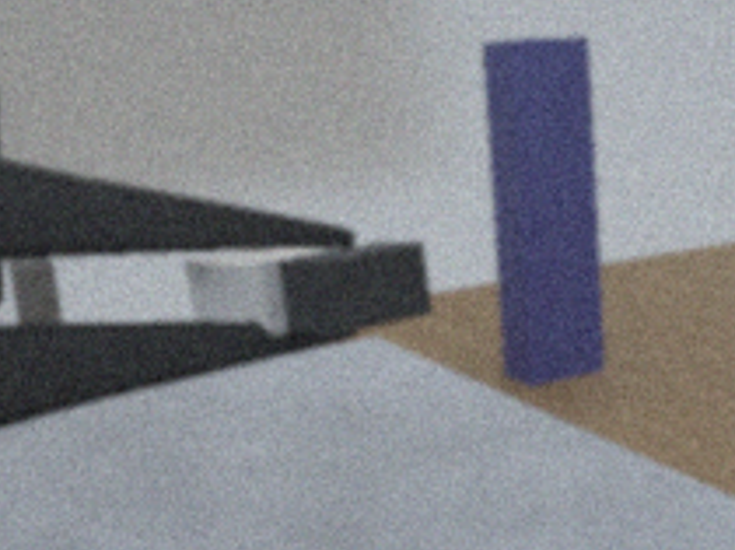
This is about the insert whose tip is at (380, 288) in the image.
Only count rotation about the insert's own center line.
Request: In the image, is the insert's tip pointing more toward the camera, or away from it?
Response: toward
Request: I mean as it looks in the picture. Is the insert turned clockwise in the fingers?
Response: no
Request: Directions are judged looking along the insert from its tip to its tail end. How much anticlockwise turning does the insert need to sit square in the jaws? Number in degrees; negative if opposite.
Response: -7
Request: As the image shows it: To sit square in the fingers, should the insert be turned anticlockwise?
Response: no
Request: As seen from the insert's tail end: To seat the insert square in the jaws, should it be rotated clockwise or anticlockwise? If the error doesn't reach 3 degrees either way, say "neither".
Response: anticlockwise
